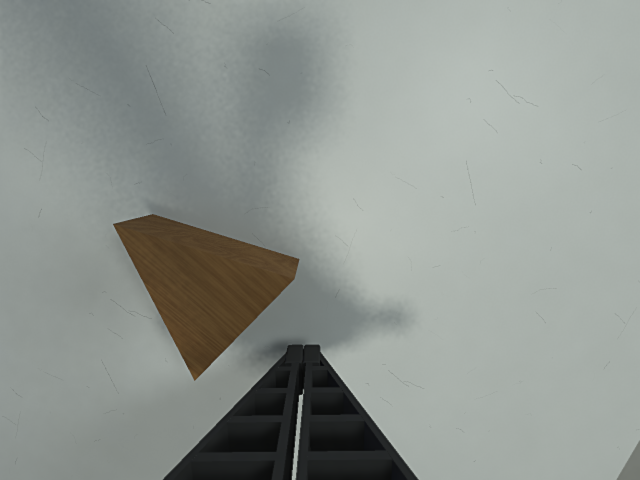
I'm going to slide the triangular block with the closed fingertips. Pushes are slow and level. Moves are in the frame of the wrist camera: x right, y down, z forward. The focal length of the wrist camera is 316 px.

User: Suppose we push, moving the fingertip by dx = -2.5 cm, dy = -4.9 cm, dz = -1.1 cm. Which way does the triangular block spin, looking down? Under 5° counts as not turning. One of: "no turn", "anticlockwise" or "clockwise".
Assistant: anticlockwise
